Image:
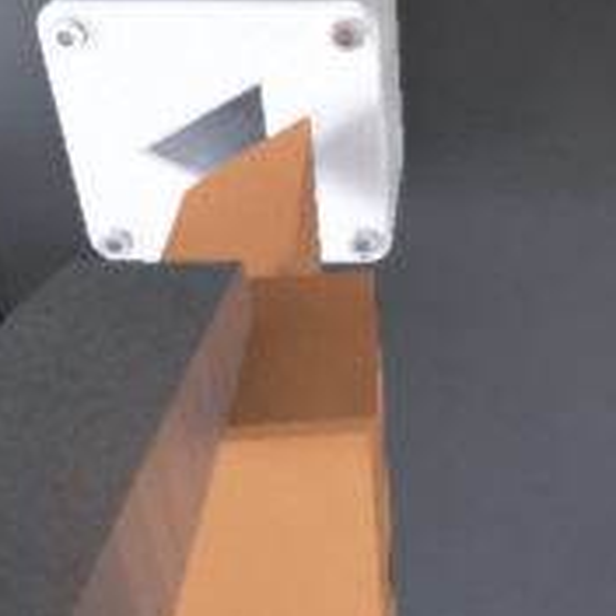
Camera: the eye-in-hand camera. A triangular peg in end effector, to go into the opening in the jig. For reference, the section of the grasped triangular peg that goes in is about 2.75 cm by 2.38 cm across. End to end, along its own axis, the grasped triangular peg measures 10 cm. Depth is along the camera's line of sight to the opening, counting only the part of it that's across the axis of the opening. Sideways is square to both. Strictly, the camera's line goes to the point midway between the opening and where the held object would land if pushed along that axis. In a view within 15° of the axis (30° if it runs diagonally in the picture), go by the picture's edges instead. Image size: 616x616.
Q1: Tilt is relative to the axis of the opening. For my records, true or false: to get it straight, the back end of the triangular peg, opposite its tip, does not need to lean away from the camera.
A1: False
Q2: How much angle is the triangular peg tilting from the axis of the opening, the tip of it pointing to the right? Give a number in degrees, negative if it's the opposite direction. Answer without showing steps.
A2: -3
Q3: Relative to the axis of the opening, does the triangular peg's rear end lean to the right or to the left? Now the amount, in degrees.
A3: 3° right
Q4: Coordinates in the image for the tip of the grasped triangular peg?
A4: (272, 185)
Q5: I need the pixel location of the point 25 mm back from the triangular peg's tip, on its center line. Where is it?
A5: (261, 246)
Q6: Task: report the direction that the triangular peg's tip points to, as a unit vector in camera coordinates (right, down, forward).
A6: [-0.09, -0.45, 0.89]
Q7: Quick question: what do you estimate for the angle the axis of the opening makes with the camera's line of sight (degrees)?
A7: 31
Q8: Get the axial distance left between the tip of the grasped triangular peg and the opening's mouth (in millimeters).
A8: 9.9
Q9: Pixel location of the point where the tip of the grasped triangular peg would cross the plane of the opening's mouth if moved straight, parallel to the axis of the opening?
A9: (281, 159)
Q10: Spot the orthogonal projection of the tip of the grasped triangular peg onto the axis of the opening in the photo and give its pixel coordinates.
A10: (215, 177)
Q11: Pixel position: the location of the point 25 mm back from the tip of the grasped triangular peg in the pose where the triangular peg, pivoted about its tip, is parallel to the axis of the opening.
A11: (245, 263)
